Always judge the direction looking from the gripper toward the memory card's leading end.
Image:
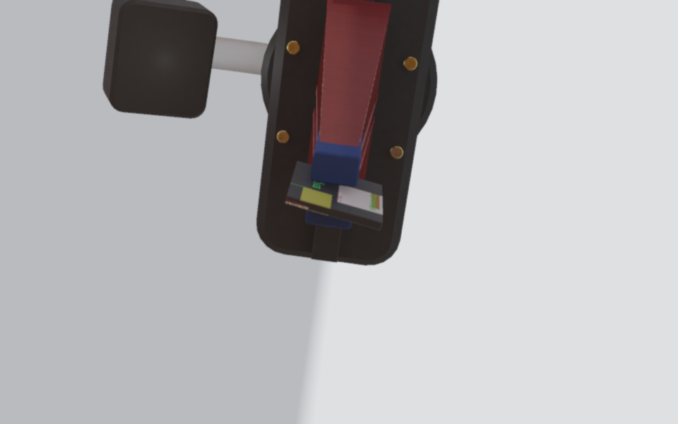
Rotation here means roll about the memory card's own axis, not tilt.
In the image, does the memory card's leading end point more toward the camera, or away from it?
toward

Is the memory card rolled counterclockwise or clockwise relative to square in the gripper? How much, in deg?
counterclockwise, 8 degrees

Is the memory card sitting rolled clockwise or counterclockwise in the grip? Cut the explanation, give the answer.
counterclockwise
